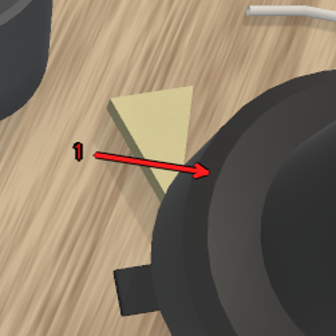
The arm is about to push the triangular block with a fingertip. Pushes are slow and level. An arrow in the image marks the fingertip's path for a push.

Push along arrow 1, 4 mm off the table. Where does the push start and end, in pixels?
From [96, 155] to [206, 172]

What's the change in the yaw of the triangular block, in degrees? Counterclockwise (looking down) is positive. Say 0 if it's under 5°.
45
